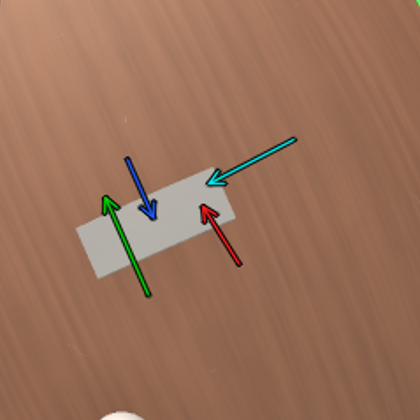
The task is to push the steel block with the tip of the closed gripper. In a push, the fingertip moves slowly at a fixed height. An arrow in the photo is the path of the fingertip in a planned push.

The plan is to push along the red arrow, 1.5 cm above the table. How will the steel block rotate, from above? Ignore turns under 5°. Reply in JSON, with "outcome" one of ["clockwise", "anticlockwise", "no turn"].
{"outcome": "anticlockwise"}
